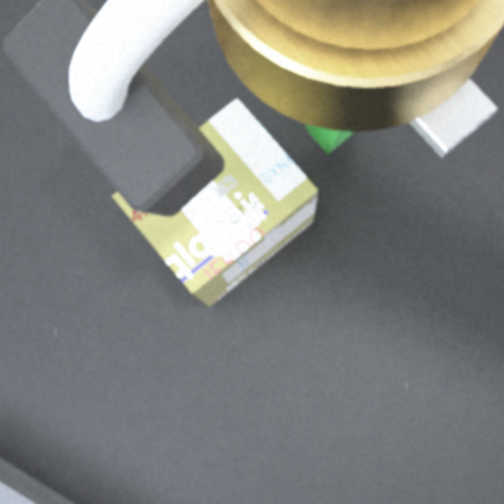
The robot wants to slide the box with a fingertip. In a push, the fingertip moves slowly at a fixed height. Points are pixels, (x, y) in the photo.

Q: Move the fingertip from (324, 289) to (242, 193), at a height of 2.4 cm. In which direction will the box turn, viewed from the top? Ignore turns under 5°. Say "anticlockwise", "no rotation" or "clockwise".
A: anticlockwise
